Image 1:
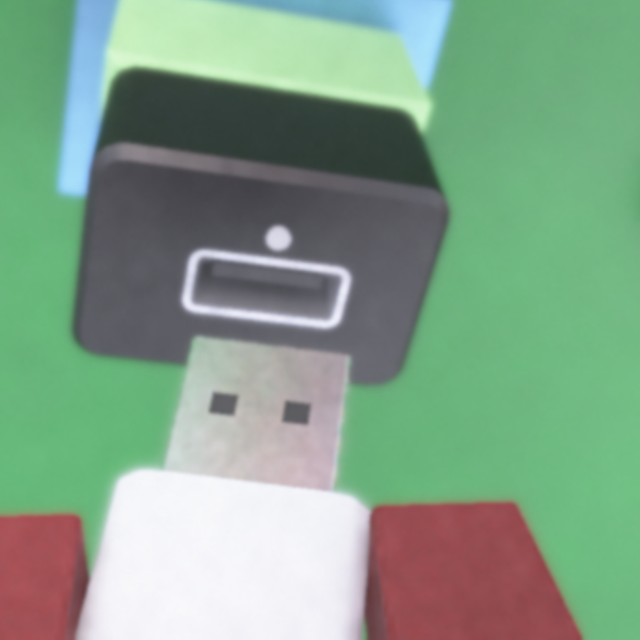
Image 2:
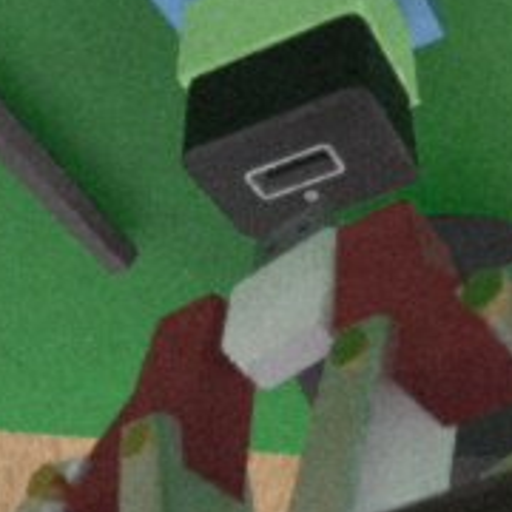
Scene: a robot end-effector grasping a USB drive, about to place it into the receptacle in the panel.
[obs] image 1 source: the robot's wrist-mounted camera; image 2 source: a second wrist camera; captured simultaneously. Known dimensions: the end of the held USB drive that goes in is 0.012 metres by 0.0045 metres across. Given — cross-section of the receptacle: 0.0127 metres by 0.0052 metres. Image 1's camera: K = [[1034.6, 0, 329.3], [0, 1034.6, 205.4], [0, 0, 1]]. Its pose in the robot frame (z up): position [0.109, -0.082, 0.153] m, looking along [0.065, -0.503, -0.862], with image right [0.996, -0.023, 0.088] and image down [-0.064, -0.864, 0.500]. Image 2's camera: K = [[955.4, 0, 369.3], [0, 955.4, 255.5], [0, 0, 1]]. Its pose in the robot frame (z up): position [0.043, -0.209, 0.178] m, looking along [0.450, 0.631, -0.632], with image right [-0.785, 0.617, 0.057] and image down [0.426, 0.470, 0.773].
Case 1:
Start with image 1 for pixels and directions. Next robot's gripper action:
Swing the USB drive's tail end 12 degrees right and 17 degrees closer to the camera, pivoting on its tip. Turn it 9 degrees clockwise, as seen from its tail end. Shift the USB drive 0.8 mm farther from the camera. Then push it straight in.
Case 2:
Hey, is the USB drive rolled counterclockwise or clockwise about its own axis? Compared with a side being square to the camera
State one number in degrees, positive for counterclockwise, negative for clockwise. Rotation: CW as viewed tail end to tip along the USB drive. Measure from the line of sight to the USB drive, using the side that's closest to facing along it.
6
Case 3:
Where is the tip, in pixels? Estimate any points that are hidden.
[271, 360]
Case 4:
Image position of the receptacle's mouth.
[266, 289]
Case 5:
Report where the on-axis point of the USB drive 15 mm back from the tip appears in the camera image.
[238, 545]
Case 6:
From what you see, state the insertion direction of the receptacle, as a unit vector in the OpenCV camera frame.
[-0.09, -0.50, 0.86]
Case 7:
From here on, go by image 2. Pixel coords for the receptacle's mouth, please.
[294, 172]
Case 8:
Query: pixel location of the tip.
[298, 230]
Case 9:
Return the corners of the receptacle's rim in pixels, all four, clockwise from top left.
[247, 175], [325, 146], [341, 169], [265, 196]
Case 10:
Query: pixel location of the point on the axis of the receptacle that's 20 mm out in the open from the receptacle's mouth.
[295, 280]
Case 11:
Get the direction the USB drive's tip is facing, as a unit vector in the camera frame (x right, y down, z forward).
[-0.03, -0.50, 0.86]
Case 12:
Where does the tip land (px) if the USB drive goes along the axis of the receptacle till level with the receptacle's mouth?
[297, 175]
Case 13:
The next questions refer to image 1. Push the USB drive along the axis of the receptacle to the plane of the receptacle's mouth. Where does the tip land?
[266, 282]
